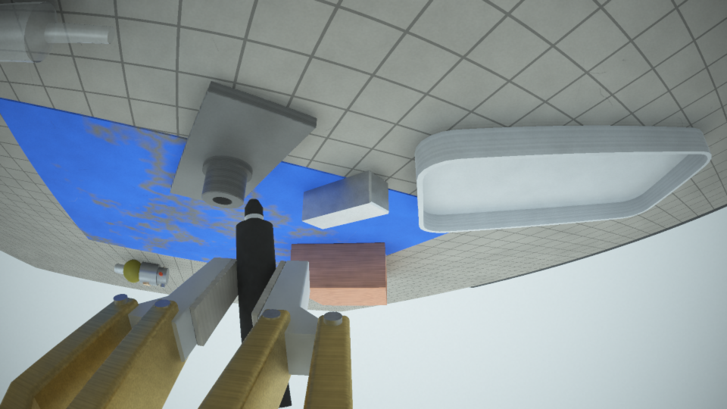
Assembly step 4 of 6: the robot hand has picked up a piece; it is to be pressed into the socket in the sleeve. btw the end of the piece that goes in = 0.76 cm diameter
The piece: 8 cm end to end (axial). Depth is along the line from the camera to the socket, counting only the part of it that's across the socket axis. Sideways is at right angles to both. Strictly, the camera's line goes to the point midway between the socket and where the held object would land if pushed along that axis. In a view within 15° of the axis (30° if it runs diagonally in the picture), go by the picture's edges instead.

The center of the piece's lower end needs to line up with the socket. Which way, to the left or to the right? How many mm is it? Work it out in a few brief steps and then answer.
Tip at (253, 201), socket at (222, 200)
Gap along the axis ≈ 0.6 mm
Pushed straight in, it lands at (253, 199)
Its miss has a component of 31.0 px to the right
Scale that way ≈ 2.37 px/mm
Offset = 31.0 / 2.37 = 13.1 mm
Final answer: left, 13.1 mm
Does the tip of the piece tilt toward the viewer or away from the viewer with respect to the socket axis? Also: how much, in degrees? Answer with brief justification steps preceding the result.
Tip at (253, 201)
30 mm back along its center line: (256, 271)
If it were straight, that would be at (246, 273)
The difference has a component of 2.1 px toward the viewer
At about 0.47 px/mm, that's 2.1 / 0.47 = 4.5 mm
Its rear end leans asin(4.5 / 30) = 9° that way, so its tip points away from the viewer
Final answer: away, 9°
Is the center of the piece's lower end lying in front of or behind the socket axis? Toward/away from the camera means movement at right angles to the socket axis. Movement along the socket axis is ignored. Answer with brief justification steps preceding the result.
Tip at (253, 201), socket at (222, 200)
Gap along the axis ≈ 0.6 mm
Pushed straight in, it lands at (253, 199)
Its miss has a component of 5.5 px toward the viewer
Scale that way ≈ 0.87 px/mm
Offset = 5.5 / 0.87 = 6.3 mm
Final answer: in front
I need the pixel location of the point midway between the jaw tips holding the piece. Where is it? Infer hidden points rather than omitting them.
(260, 275)
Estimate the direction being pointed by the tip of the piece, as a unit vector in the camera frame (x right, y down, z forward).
[-0.16, -0.88, 0.45]
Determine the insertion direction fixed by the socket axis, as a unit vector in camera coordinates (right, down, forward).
[0.01, -0.93, 0.37]
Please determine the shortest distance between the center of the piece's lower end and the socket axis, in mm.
14.5 mm
